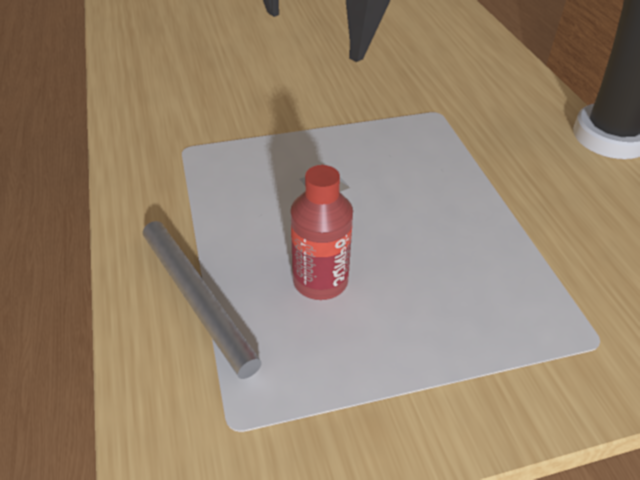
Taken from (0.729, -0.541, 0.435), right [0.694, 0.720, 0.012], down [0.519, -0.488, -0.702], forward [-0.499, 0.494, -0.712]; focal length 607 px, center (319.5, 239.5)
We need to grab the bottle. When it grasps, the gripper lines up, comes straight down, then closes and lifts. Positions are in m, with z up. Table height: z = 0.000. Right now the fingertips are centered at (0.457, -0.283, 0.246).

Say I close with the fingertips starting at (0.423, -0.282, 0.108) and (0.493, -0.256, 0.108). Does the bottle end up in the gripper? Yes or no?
Yes
